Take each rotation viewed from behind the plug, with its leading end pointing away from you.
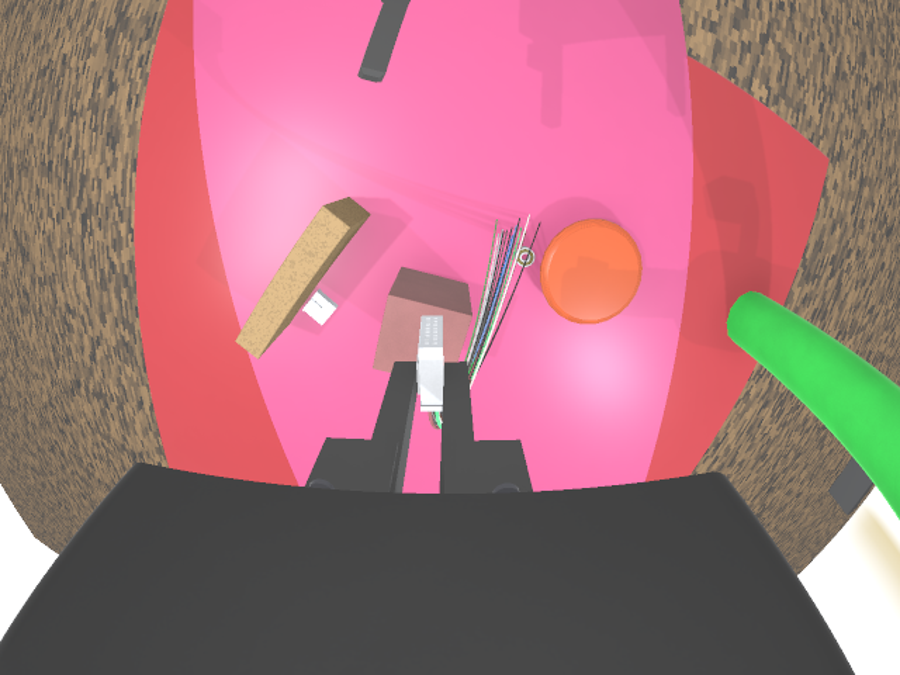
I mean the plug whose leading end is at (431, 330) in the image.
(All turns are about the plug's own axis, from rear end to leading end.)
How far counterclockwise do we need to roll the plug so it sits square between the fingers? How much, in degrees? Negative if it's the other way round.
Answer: 1
